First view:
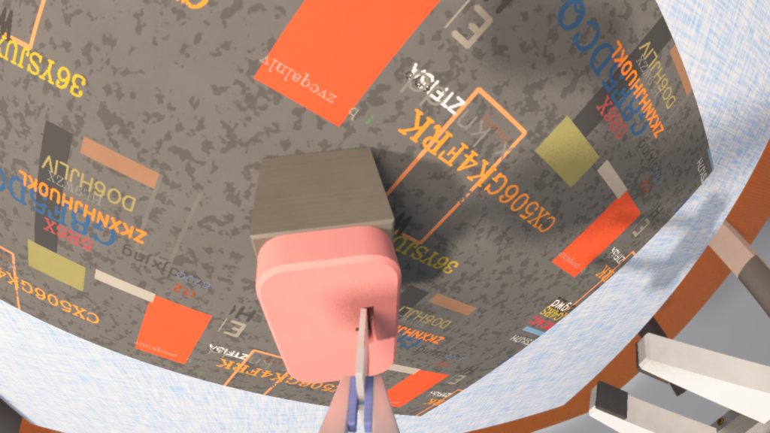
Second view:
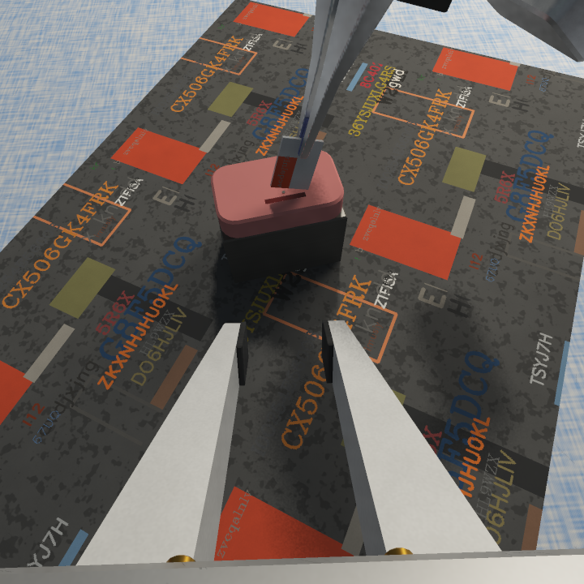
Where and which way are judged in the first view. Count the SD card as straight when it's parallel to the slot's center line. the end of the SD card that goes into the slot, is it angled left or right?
right
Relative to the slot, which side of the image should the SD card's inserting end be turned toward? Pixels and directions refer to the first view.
Left
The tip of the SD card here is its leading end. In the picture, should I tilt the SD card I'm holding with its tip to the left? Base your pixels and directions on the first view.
Yes
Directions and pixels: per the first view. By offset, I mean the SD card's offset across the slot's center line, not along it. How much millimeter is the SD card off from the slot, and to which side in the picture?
2 mm to the left
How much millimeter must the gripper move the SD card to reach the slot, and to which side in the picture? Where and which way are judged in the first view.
2 mm to the right
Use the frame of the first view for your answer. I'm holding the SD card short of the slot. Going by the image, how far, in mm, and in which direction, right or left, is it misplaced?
2 mm, left
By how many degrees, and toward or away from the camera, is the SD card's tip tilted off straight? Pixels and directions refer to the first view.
19 degrees, away from the camera.
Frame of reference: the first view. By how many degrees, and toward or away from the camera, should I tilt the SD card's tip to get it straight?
19 degrees, toward the camera.
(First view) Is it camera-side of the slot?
Yes.
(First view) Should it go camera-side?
No.
